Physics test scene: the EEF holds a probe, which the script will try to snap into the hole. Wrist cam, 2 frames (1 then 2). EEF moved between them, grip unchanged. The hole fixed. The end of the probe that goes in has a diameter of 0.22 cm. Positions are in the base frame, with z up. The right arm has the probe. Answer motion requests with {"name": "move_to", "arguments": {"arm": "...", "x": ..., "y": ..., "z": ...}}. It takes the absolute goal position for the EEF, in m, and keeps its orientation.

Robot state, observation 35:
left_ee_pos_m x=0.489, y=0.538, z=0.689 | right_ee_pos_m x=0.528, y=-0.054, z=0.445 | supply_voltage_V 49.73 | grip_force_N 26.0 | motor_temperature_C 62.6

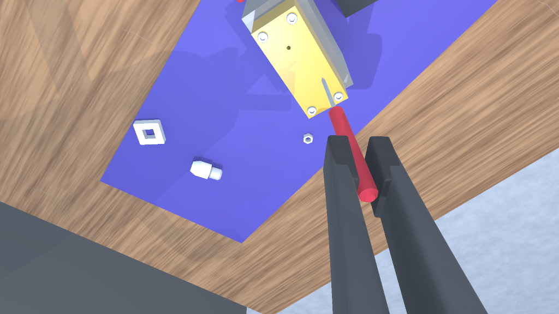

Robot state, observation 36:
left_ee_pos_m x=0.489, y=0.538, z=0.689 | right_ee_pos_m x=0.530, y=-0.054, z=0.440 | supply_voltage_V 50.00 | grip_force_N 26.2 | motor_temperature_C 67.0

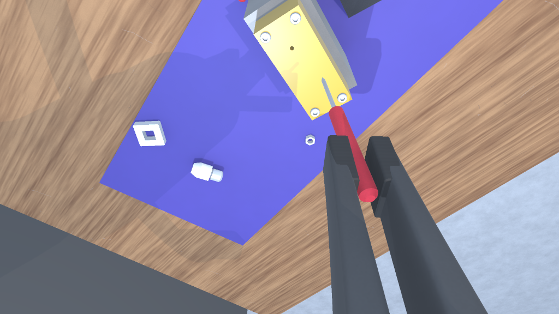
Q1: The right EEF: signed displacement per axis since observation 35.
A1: x=0.002, y=0.000, z=-0.005
